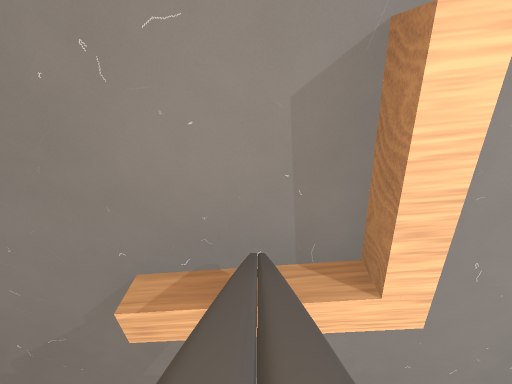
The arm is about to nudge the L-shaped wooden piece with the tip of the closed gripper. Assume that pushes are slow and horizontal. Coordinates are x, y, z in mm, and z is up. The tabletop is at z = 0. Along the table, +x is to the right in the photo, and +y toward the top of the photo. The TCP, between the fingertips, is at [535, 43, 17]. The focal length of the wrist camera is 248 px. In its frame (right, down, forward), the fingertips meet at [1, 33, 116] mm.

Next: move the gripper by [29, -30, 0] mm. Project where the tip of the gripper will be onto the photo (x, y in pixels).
[313, 307]

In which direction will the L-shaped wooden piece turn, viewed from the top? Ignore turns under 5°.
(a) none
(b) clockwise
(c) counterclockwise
c

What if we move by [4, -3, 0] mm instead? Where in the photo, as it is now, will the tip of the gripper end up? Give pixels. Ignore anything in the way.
[265, 268]

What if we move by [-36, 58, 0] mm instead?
[158, 141]
